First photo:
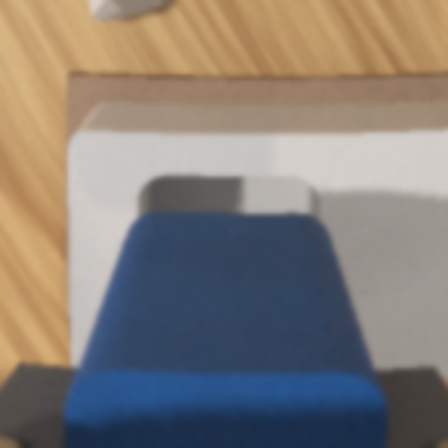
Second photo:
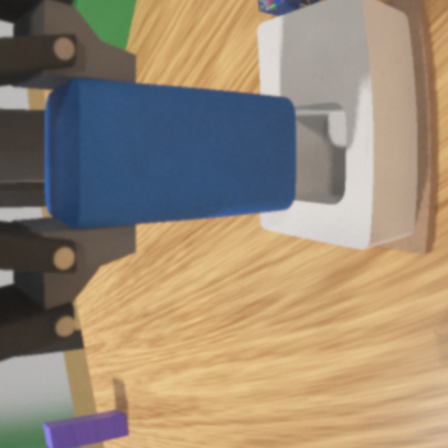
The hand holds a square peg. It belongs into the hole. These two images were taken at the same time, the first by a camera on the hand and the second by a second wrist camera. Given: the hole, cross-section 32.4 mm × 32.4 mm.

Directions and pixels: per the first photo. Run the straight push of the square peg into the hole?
Yes. It's lined up and straight, so push it straight in.
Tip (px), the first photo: (227, 305)
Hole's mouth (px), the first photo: (227, 259)
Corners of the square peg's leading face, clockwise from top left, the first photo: (124, 209), (332, 211), (326, 391), (125, 389)
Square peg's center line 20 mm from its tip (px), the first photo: (226, 355)
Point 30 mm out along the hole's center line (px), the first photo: (227, 321)
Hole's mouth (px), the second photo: (308, 153)
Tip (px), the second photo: (257, 153)
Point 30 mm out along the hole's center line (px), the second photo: (241, 153)
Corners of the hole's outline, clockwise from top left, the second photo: (274, 108), (345, 100), (345, 206), (274, 198)
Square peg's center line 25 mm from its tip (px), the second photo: (188, 153)
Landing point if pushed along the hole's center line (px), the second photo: (308, 153)
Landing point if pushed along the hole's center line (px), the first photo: (227, 259)
